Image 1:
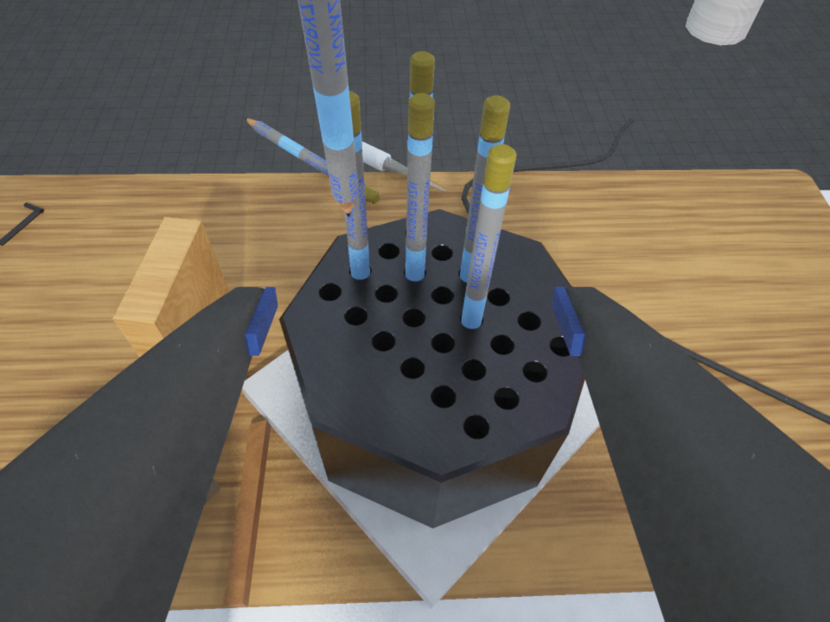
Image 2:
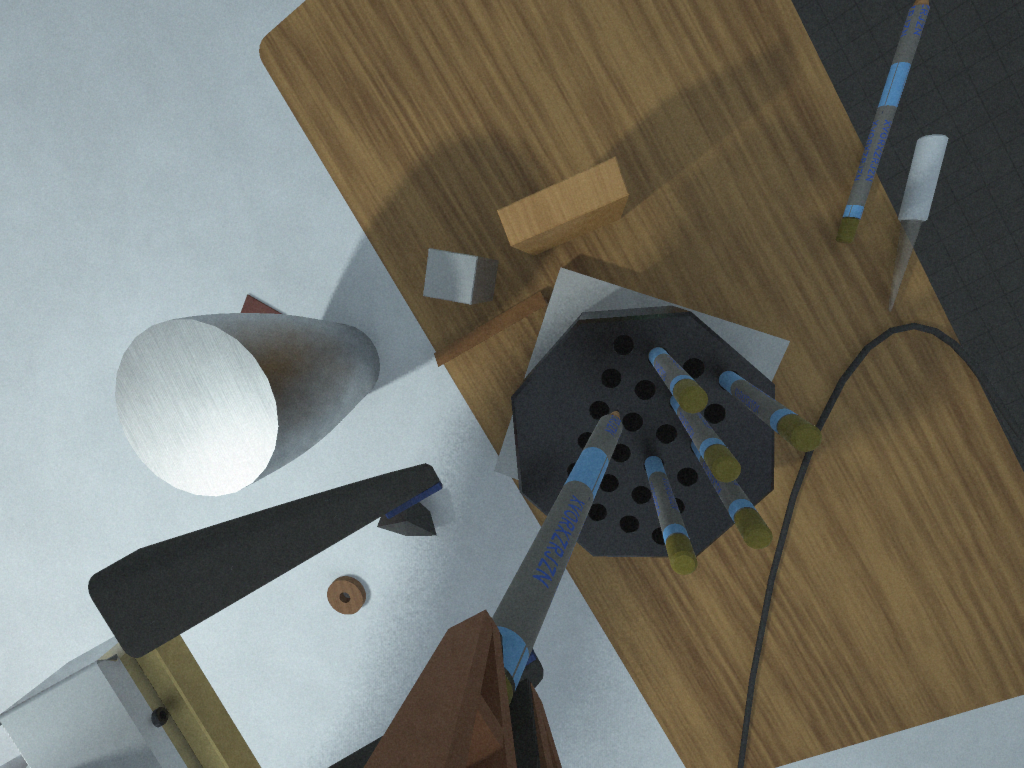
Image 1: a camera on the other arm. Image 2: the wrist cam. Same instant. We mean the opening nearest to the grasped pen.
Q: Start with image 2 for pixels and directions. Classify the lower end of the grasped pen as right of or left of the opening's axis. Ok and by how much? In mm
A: Right, 1 mm
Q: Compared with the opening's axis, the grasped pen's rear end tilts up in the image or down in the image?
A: Down
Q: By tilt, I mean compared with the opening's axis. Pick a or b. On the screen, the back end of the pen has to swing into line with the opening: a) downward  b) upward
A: b
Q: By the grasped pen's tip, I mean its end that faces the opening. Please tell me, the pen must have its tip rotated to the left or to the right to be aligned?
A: To the left.
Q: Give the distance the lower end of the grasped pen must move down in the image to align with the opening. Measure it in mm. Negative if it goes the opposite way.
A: -1
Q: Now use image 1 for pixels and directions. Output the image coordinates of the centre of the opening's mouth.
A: [356, 315]
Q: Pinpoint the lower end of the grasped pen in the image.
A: [348, 215]
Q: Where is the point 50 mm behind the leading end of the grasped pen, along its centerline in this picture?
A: [335, 117]
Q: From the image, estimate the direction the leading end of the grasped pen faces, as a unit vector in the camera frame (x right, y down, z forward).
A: [-0.04, 0.37, 0.93]
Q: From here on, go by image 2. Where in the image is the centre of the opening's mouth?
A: [611, 378]
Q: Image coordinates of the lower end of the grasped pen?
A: [617, 410]
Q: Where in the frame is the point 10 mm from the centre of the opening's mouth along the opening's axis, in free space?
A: [611, 382]
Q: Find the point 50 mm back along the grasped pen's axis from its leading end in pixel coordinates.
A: [588, 472]
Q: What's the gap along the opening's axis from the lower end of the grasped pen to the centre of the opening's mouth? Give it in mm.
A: 60 mm
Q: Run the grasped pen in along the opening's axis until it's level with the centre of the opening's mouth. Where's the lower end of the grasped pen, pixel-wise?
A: [612, 379]
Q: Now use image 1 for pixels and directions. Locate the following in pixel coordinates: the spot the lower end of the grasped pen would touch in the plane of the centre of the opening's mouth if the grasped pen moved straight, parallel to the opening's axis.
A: [358, 315]
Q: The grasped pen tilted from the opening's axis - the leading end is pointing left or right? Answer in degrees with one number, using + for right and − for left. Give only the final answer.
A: 1
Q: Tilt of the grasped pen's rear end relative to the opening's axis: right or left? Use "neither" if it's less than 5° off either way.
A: neither
